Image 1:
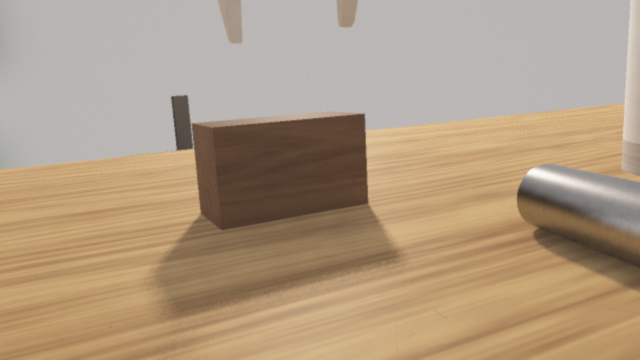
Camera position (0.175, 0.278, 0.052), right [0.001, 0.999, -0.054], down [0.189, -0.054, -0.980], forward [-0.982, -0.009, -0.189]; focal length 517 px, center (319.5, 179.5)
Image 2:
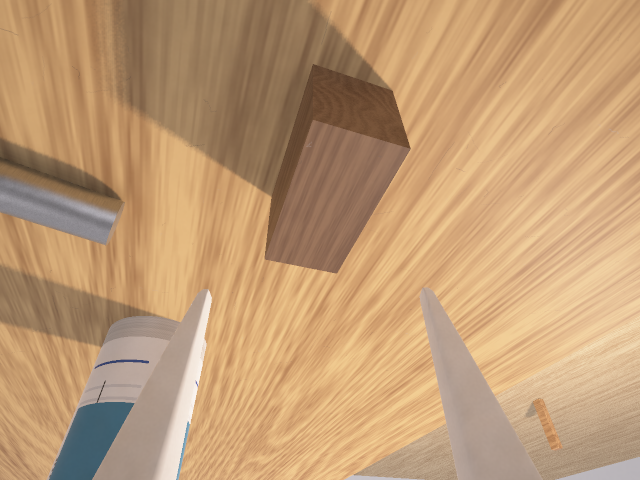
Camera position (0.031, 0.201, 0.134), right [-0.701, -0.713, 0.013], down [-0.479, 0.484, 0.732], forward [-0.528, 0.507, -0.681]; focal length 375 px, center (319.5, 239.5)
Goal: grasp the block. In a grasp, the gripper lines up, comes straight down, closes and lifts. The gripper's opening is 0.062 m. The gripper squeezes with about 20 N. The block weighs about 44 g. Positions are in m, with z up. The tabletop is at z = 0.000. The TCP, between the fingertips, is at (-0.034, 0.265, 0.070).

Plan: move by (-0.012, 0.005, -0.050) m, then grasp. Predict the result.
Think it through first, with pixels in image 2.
Open fingertips: (250, 209) and (402, 208)
Their height above the table: 0.020 m
Way in: clear.
The fingers overlap it by 0.018 m from their tips.
Width at the pads: 0.032 m
Once gripped, the pads press on it about 15° from head-on.
Weight: about 44 g
Center of mass: (326, 178), 0.015 m horizontally from the middle of where it's gripped
The pads can hold that.
Answer: It's held firmly, and lifts cleanly.
